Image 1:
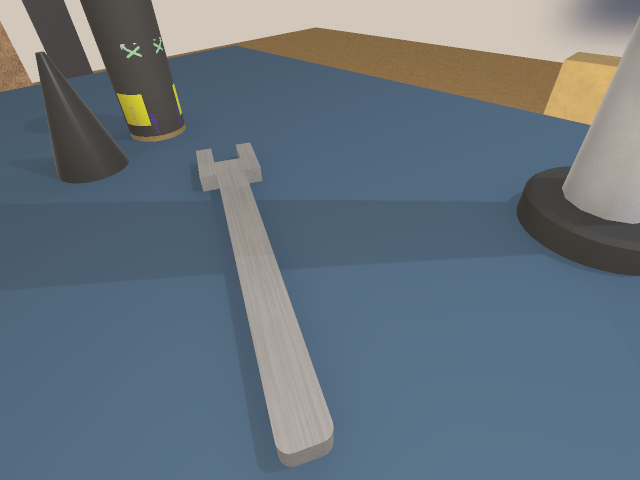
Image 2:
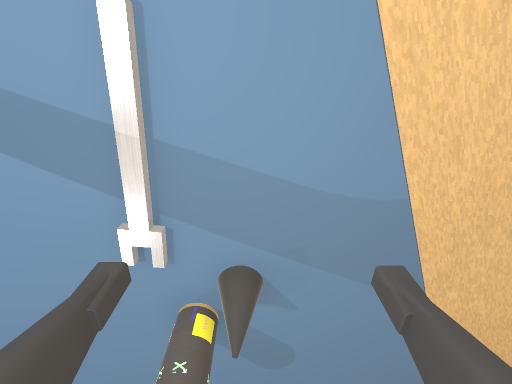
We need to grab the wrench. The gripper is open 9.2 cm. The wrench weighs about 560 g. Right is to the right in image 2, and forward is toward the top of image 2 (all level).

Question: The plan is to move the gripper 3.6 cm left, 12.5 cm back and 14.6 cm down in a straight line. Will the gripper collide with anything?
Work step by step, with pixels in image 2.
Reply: Path of the gripper's tip: (251, 273) to (221, 267)
Height above the table: 16.1 cm to 1.6 cm
Nothing is in the way.
Answer: No
